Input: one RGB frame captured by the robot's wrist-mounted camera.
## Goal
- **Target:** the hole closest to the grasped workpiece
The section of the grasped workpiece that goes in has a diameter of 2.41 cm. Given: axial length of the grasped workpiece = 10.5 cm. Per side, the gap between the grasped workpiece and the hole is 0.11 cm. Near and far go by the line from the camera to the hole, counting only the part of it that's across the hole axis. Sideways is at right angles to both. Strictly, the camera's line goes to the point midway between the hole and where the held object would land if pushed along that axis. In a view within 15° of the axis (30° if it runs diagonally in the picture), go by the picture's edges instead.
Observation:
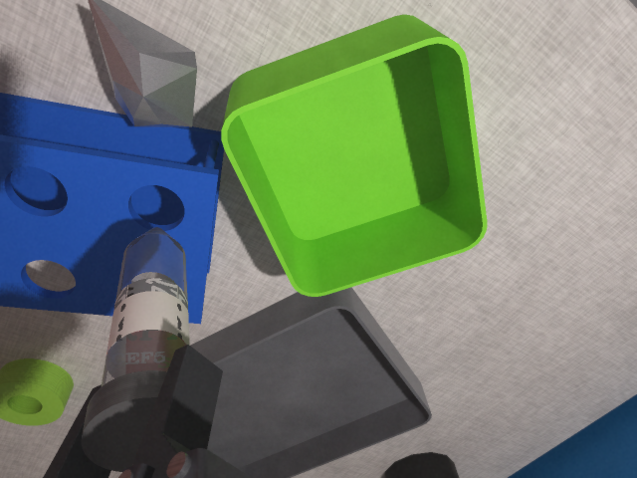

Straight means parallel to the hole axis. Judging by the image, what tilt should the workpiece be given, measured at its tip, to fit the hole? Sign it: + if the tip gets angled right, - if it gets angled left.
7°
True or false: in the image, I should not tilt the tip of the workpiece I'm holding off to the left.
True
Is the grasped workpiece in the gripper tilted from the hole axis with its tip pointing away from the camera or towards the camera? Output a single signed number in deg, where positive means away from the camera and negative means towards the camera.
8
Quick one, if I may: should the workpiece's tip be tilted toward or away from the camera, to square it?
Toward
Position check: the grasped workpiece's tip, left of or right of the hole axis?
right
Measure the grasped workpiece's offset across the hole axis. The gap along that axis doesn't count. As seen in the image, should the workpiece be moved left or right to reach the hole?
Left
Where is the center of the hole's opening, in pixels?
[156, 209]
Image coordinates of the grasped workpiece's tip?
[156, 233]
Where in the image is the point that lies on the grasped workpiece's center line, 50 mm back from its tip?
[152, 302]
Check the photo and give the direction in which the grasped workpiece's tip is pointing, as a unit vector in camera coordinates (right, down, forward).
[-0.27, -0.51, 0.82]
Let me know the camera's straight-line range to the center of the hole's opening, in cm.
23.0 cm
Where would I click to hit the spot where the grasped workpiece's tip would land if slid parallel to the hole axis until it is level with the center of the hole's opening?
[165, 209]
